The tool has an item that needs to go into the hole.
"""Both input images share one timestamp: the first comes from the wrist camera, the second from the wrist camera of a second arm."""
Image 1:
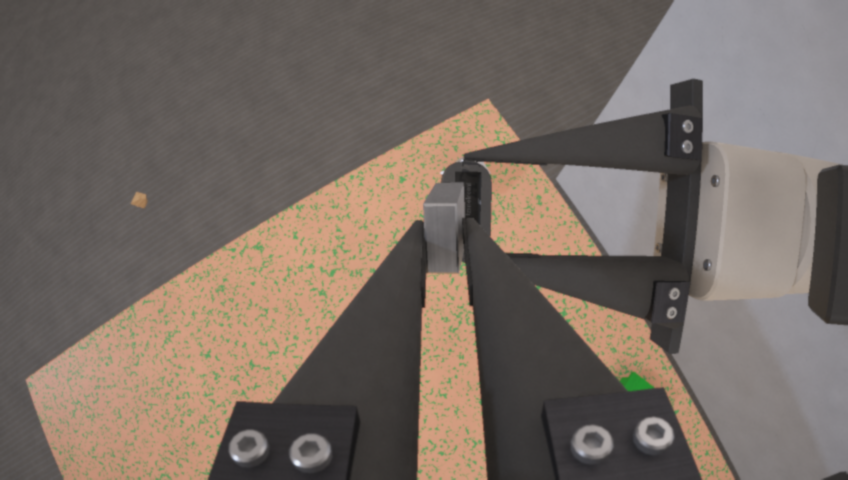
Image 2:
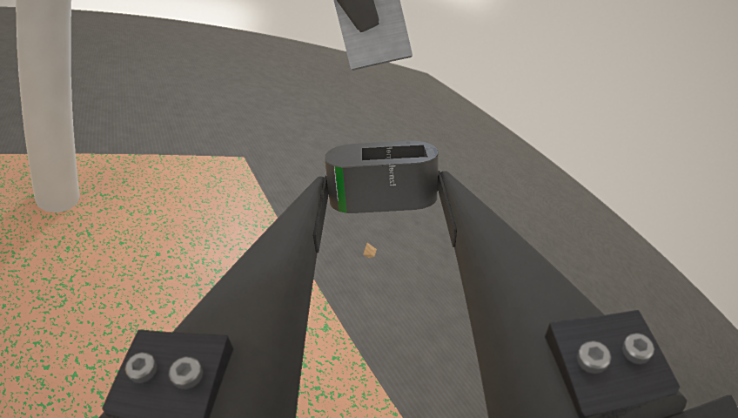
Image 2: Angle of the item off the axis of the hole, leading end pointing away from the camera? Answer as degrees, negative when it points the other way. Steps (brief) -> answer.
If it were straight, the item would be seen about 79° from end-on
It's seen about 87° from end-on
Its rear end leans 87 - 79 = 8° away from the camera, so its leading end points toward the camera
Answer: -8
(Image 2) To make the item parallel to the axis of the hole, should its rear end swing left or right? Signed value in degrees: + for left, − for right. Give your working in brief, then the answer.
Leading end at (381, 63)
10 mm back along its center line: (373, 31)
If it were straight, that would be at (379, 31)
The difference has a component of 5.9 px left
At about 3.34 px/mm, that's 5.9 / 3.34 = 1.8 mm
Its rear end leans asin(1.8 / 10) = 10° that way, so its leading end points right
Answer: -10
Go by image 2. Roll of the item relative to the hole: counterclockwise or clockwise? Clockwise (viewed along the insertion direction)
counterclockwise
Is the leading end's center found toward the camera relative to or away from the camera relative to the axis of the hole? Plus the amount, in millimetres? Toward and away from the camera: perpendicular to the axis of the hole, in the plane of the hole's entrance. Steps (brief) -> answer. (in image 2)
Leading end at (381, 63), hole at (394, 152)
Gap along the axis ≈ 26.7 mm
Pushed straight in, it lands at (384, 143)
Its miss has a component of 9.2 px away from the camera
Scale that way ≈ 1.2 px/mm
Offset = 9.2 / 1.2 = 7.7 mm
Answer: 7.7 mm away
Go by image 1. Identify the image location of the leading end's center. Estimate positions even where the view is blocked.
(450, 212)
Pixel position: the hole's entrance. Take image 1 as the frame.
(467, 198)
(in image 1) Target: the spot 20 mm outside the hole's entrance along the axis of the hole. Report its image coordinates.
(473, 203)
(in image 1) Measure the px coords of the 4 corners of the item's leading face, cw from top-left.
(437, 184), (461, 183), (463, 239), (440, 239)
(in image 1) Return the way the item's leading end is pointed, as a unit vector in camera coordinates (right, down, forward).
[0.14, -0.32, 0.94]
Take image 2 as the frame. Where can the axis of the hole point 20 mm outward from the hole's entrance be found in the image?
(391, 90)
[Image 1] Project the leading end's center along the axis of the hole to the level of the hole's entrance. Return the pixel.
(446, 205)
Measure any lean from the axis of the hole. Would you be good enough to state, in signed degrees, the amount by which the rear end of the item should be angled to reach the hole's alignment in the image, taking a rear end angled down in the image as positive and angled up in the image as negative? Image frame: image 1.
-10°
